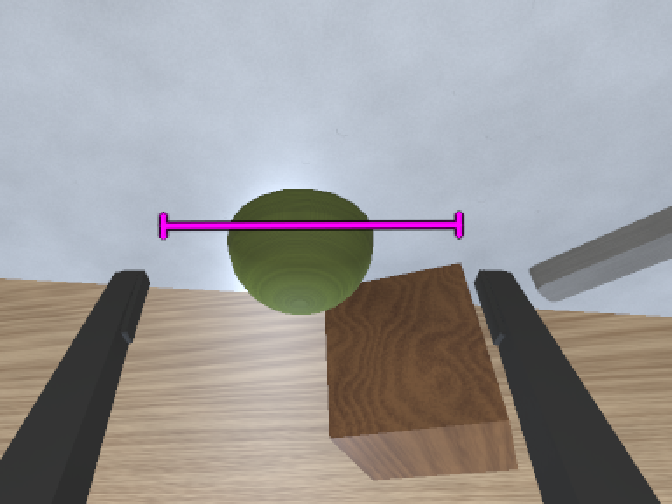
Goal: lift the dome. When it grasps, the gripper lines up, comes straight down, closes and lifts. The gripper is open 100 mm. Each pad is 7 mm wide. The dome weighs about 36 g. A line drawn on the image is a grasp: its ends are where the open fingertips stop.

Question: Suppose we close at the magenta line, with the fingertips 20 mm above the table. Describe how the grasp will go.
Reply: The fingers miss it, and close on air.
